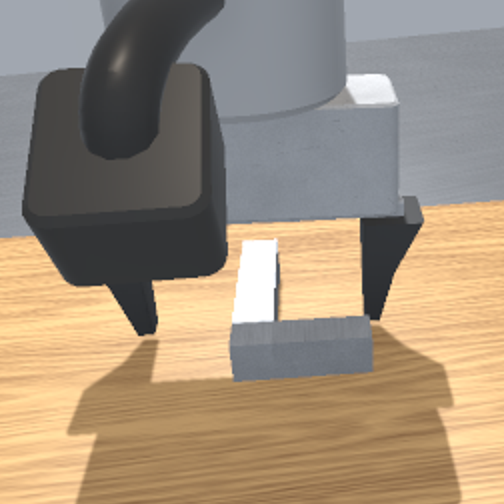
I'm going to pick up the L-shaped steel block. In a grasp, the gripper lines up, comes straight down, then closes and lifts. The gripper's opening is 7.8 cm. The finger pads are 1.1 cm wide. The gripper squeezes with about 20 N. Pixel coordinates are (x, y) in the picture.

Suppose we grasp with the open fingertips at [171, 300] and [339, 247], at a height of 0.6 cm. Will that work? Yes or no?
Yes
